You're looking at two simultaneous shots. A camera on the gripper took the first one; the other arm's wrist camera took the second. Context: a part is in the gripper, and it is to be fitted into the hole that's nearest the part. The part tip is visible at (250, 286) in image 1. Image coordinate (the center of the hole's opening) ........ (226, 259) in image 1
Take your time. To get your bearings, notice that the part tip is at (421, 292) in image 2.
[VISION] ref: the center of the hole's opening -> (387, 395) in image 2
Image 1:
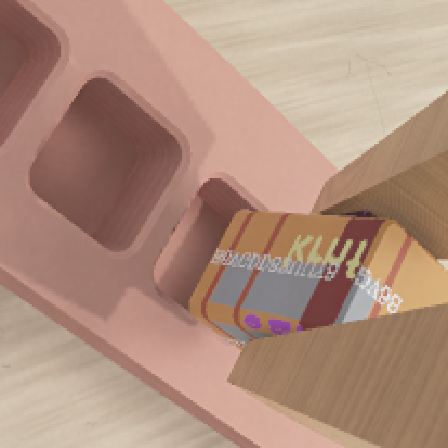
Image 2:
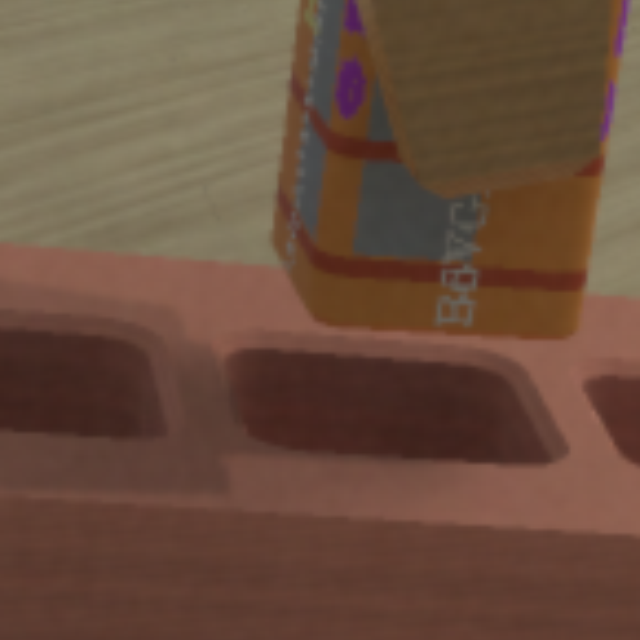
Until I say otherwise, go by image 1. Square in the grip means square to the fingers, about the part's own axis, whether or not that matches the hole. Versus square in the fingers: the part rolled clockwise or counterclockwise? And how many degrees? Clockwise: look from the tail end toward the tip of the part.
0 deg
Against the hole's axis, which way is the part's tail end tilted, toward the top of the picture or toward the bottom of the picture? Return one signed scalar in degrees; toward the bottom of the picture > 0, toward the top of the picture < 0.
-1
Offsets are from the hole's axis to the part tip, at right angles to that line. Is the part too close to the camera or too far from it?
Too close
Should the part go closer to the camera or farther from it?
Farther
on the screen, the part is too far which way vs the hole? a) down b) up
a
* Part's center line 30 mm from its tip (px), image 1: (378, 308)
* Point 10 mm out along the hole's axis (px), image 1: (261, 265)
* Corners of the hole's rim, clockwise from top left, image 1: (215, 169), (294, 241), (236, 346), (149, 279)
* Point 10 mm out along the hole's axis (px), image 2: (406, 269)
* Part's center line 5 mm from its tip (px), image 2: (430, 226)
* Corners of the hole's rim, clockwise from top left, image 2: (220, 331), (504, 353), (563, 463), (256, 442)
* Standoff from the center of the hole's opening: 9.7 mm
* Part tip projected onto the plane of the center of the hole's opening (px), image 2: (402, 415)
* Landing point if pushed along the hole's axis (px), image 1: (216, 280)
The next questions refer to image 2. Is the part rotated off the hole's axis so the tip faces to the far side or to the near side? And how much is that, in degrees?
Near side, 1 deg
